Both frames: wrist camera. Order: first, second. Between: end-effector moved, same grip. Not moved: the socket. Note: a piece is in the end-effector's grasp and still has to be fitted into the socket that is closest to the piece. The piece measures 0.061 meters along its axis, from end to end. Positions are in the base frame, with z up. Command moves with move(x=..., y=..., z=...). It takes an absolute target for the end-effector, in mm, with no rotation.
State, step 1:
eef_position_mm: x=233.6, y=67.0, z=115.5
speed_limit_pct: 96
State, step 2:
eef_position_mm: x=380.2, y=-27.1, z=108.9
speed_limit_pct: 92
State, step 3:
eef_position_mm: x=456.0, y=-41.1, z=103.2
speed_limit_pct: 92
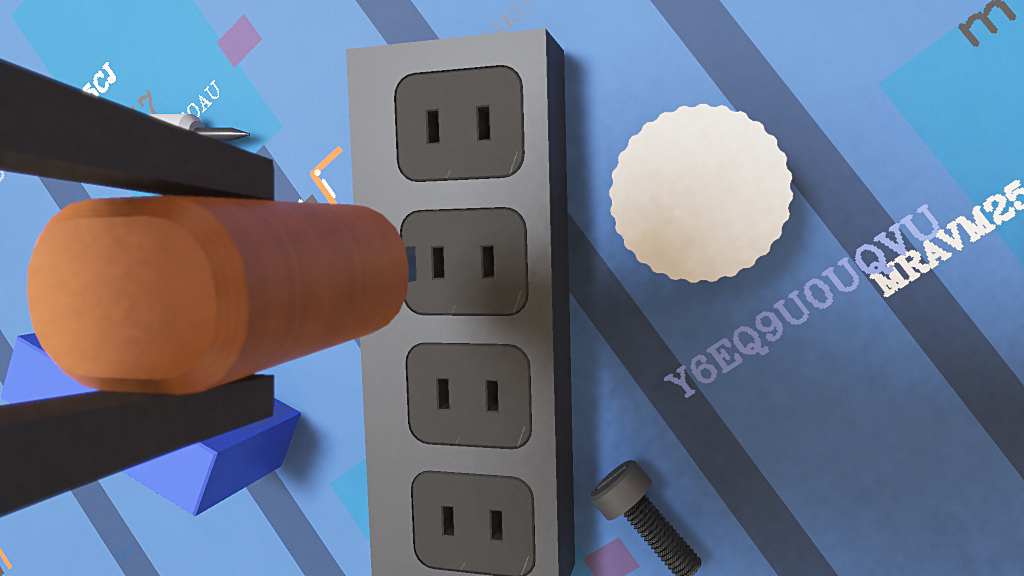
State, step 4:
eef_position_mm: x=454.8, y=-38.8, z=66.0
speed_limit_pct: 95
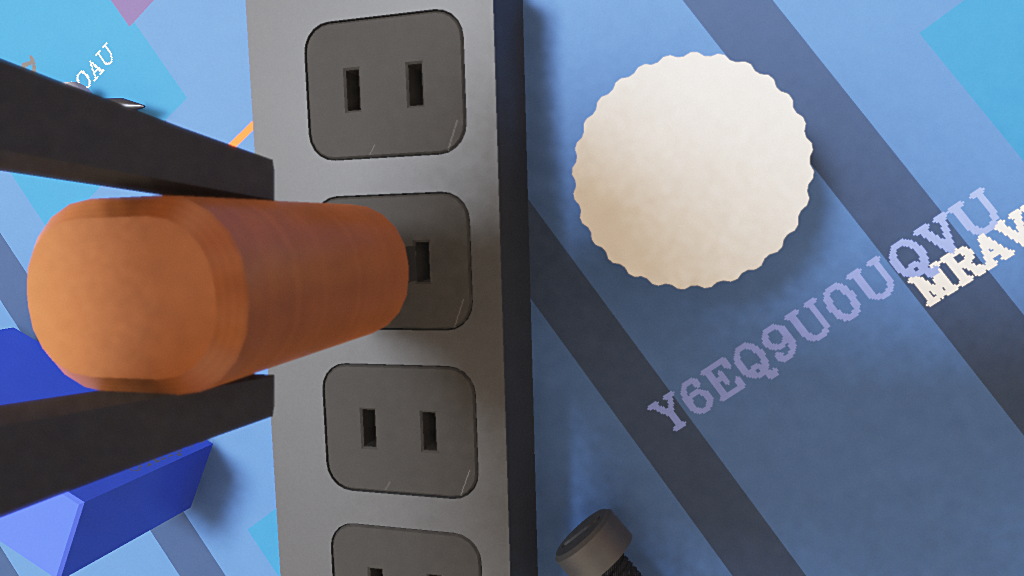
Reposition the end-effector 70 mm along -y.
move(x=454.8, y=-108.8, z=66.0)
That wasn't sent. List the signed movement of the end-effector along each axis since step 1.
x=221.2, y=-105.8, z=-49.5
